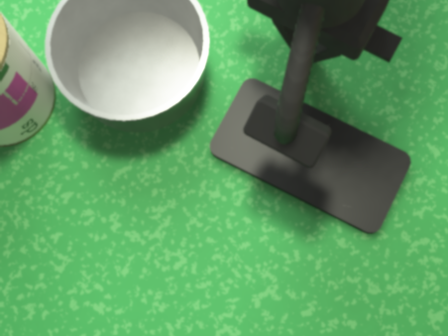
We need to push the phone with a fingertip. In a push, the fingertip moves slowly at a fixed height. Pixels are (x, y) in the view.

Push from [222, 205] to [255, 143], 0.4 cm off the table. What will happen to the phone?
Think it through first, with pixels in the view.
In the view, it goes mostly up.
The center of mass is at [309, 154].
The push's line passes left of the center of mass.
Pushing up, left of the center of mass, turns it clockwise.
Answer: It slides, and turns clockwise by about 20° (seen from above).
